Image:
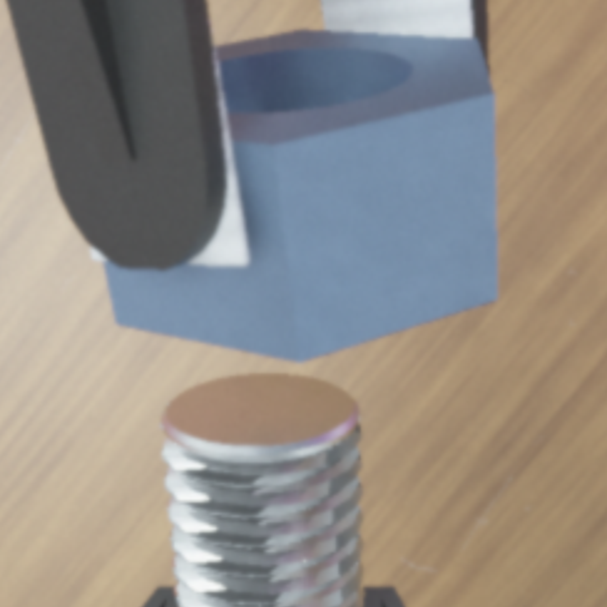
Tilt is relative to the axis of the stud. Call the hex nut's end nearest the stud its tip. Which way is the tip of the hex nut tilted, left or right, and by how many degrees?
Right, 4 degrees

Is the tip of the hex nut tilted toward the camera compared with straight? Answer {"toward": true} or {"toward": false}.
{"toward": false}

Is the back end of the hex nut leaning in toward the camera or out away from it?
toward

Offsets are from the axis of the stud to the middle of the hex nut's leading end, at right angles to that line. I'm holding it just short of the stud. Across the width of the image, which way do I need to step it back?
To the left.

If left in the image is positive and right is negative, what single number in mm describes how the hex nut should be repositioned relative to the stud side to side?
+5.2 mm

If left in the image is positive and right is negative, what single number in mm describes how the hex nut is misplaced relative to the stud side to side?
-5.2 mm

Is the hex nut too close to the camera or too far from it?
Too close

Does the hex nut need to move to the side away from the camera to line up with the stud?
Yes

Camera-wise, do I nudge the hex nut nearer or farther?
farther
